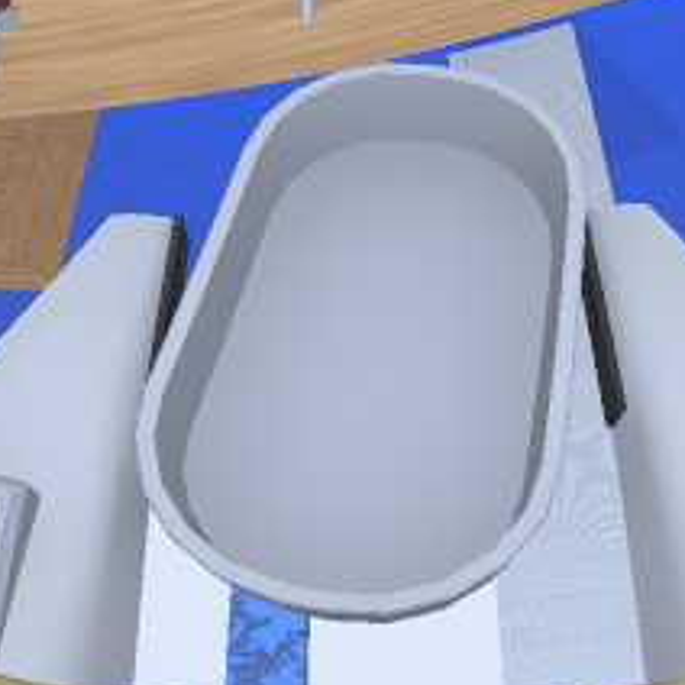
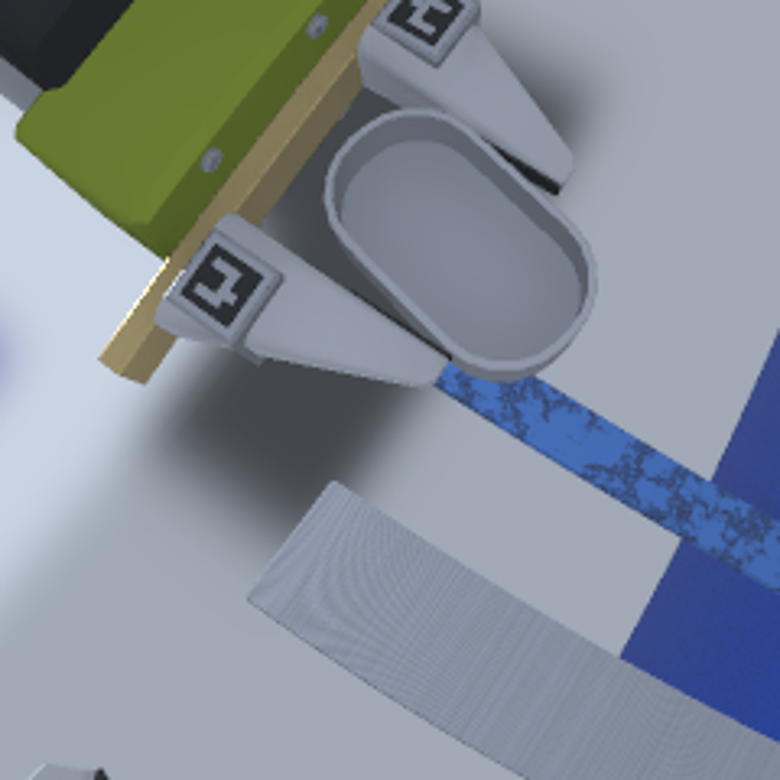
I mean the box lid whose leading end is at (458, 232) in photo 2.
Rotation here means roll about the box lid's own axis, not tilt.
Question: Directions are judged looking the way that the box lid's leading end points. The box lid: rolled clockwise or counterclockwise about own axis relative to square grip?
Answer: counterclockwise
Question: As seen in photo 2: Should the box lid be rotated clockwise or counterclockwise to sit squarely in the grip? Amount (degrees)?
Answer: counterclockwise, 13 degrees
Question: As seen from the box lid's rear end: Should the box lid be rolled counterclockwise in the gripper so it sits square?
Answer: no
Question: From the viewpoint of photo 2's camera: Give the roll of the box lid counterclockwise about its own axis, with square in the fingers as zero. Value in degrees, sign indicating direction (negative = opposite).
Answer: -13
